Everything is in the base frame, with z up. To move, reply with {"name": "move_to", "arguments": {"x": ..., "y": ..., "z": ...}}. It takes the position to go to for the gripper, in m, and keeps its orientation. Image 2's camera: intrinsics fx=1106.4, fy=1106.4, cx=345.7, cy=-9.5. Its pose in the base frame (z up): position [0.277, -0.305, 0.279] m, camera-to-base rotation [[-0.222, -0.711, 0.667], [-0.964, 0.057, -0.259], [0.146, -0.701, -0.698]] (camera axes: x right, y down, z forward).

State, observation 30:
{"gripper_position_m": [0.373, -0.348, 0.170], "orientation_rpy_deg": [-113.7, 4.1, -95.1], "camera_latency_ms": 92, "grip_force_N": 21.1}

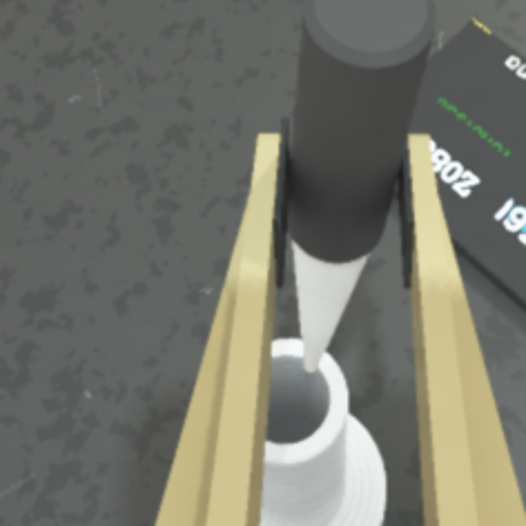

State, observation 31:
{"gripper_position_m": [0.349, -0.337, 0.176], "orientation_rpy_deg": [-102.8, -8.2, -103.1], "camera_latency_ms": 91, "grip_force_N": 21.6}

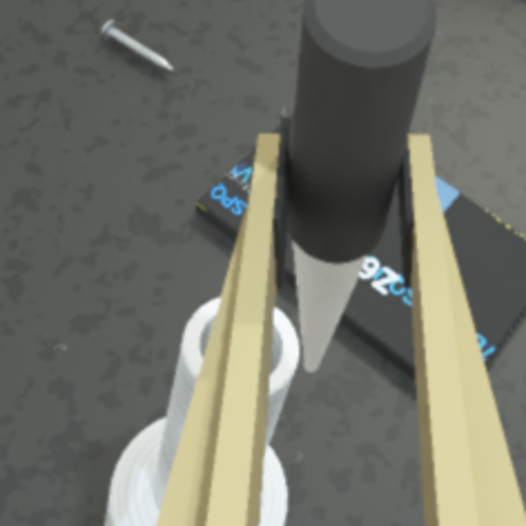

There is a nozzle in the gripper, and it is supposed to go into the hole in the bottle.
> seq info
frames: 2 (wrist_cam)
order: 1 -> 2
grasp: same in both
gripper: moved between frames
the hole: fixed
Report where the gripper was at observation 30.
[0.373, -0.348, 0.170]
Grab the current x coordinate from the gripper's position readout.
0.349 m
